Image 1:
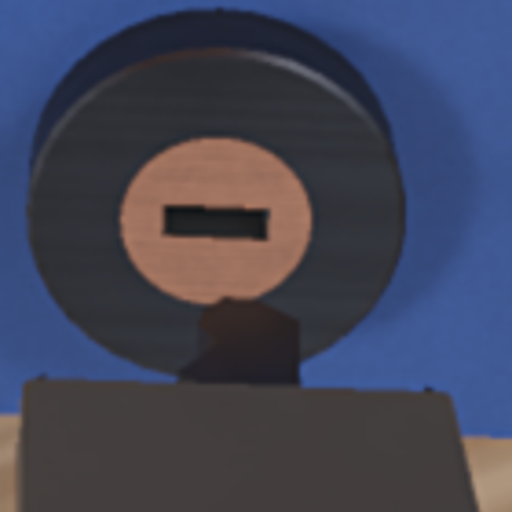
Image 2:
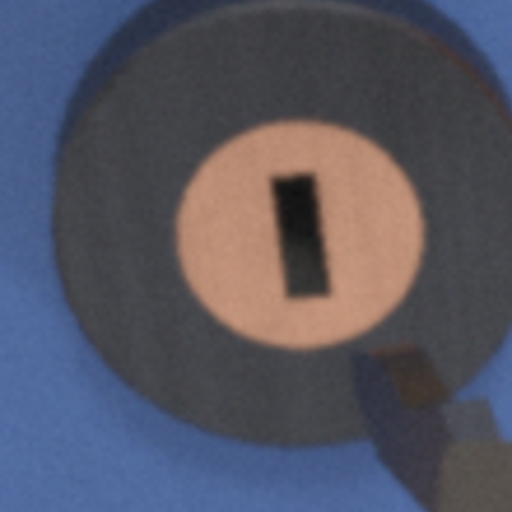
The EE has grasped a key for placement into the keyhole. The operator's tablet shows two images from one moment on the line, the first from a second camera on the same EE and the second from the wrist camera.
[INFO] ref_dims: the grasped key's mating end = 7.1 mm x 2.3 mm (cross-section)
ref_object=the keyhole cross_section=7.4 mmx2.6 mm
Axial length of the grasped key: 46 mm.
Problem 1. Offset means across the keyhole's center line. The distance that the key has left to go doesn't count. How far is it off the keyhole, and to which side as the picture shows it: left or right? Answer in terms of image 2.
3 mm to the right
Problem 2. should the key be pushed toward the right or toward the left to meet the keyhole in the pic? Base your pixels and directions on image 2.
toward the left
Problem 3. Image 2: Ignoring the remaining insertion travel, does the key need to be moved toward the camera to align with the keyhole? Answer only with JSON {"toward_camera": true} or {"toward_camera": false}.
{"toward_camera": true}
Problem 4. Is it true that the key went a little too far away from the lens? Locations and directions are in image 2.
Yes
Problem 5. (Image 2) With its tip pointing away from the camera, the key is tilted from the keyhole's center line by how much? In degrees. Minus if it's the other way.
4.4
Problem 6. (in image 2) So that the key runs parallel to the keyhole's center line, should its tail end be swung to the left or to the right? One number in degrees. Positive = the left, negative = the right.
14.7
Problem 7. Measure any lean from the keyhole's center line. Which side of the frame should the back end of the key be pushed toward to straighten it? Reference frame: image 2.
Left
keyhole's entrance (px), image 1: x=215, y=222
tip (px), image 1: x=239, y=315
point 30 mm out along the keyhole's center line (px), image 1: x=236, y=504
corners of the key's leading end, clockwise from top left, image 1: x=224, y=296, x=258, y=299, x=255, y=335, x=221, y=331
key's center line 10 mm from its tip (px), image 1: x=236, y=372
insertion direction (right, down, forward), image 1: [0.05, -0.32, 0.95]
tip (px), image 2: x=373, y=369
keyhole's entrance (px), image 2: x=300, y=236
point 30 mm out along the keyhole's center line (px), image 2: x=336, y=503
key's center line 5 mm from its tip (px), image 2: x=406, y=403
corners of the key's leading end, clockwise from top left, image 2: x=349, y=353, x=393, y=345, x=397, y=384, x=354, y=393
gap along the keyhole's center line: 15 mm
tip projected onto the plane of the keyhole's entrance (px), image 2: x=352, y=244
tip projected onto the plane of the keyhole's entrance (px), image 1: x=228, y=188
